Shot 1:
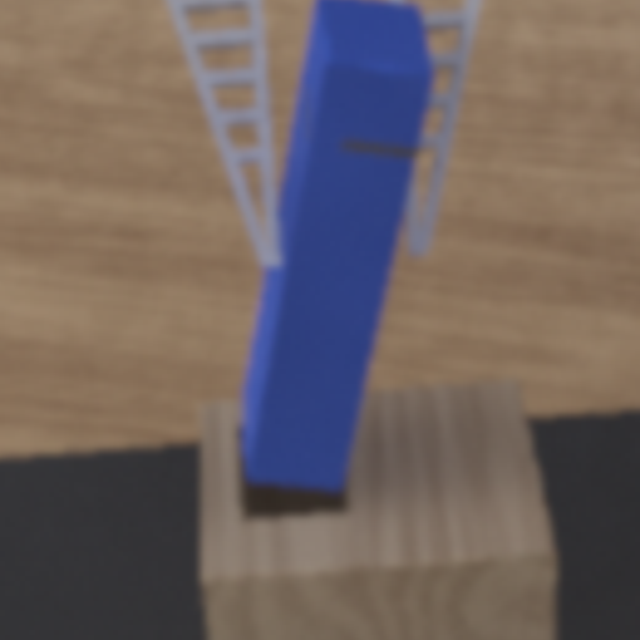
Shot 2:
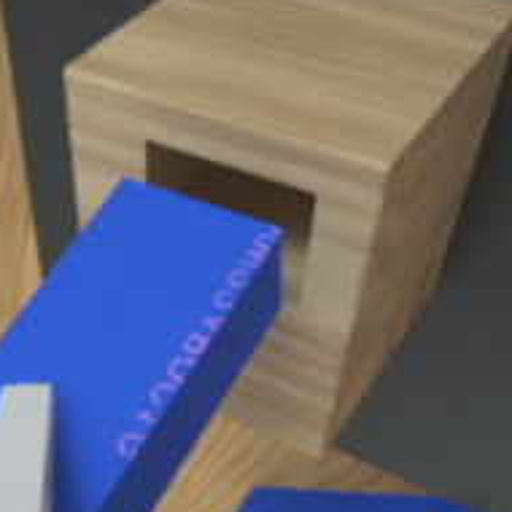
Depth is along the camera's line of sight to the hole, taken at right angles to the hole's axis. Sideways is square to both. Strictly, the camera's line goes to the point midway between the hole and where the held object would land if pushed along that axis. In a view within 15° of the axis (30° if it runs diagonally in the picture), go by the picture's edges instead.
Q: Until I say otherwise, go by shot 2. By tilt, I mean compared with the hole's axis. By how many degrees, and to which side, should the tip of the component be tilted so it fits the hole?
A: 8° to the right
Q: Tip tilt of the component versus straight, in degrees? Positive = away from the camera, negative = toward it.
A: -10°
